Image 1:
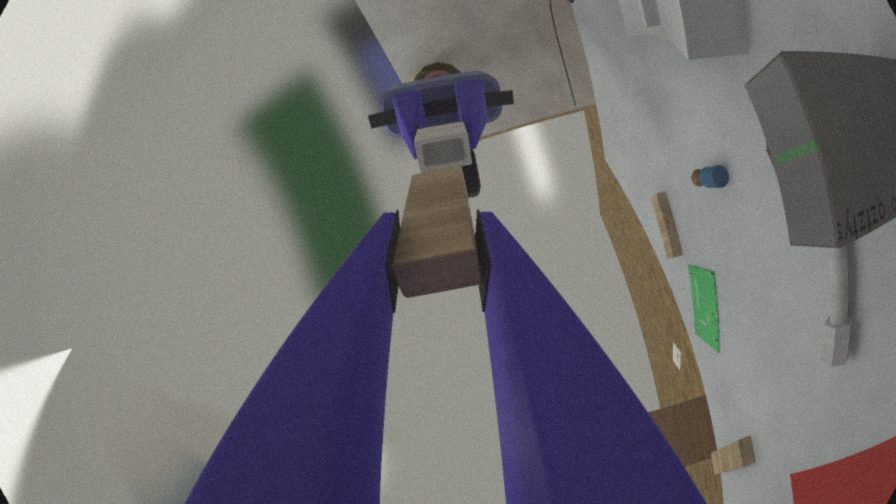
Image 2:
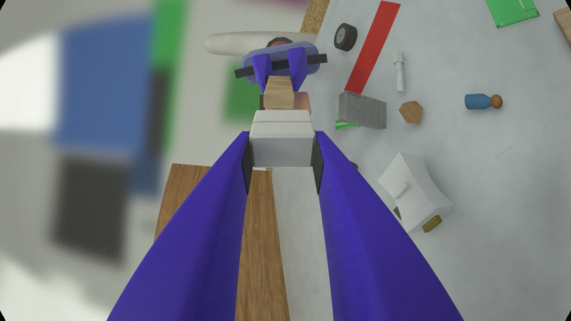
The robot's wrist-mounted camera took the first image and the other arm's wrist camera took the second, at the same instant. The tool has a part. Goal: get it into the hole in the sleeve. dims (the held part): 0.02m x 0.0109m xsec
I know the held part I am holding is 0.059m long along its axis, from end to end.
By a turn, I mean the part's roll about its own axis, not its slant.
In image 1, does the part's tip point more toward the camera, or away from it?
Away
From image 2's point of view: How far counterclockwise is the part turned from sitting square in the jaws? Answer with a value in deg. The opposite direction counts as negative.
-14
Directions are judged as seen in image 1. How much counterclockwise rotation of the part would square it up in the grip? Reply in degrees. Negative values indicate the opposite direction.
-14
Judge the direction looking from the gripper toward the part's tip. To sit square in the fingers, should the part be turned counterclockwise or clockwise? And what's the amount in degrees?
Clockwise, 14°
